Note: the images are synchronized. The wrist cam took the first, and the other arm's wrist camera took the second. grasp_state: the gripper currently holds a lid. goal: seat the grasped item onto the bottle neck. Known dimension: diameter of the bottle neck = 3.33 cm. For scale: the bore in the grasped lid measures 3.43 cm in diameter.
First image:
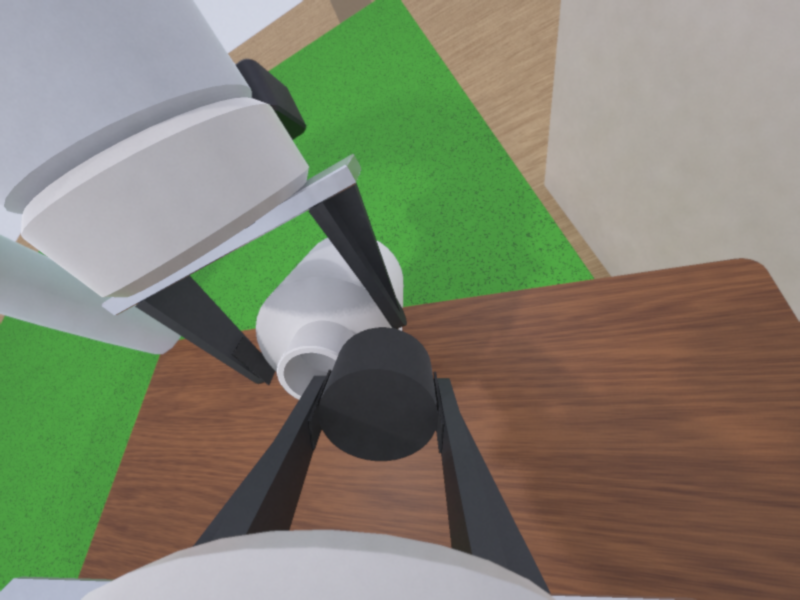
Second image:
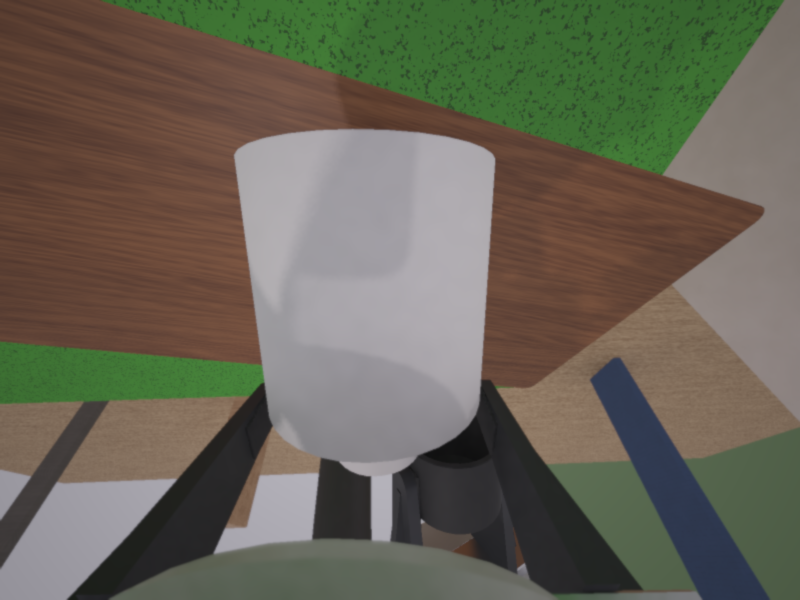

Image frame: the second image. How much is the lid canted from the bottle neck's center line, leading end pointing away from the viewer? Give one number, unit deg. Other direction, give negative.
4.7

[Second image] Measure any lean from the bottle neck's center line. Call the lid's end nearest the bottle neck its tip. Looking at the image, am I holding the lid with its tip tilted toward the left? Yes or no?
Yes

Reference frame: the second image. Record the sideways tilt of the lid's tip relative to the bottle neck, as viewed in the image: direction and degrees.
Left, 2.9°

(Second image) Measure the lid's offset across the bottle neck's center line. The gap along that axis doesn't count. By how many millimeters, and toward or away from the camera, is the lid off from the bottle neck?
8.5 mm away from the camera.

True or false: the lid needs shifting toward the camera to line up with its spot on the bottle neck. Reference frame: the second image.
True
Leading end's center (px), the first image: x=383, y=368
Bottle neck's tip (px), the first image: x=315, y=378
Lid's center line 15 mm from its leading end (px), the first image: x=380, y=394
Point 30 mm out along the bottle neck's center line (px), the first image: x=290, y=441
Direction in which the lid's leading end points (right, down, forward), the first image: [0.02, -0.38, 0.92]
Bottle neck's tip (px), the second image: x=378, y=441
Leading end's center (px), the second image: x=451, y=433
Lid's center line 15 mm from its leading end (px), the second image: x=452, y=466
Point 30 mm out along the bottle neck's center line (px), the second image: x=380, y=503
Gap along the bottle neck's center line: 2.0 mm
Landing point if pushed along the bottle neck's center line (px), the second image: x=452, y=429
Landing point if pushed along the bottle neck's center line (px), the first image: x=384, y=365

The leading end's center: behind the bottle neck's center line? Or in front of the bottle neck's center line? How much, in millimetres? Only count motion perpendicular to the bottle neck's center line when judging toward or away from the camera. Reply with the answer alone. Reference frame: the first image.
15.1 mm in front
